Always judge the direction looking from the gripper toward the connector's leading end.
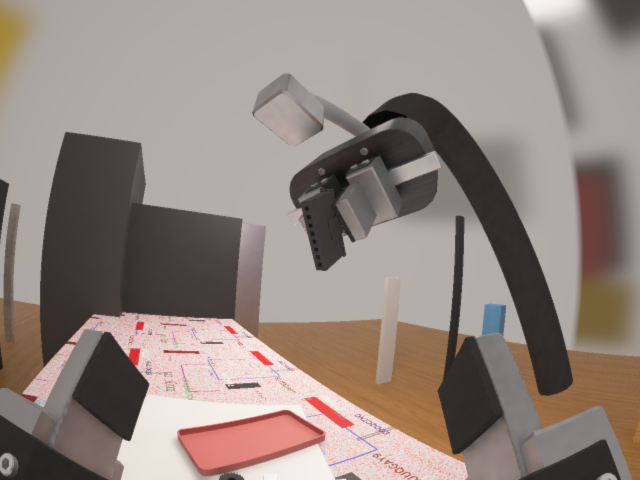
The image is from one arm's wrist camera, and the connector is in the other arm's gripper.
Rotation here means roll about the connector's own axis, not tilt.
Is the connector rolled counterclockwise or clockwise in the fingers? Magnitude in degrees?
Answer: 15° counterclockwise
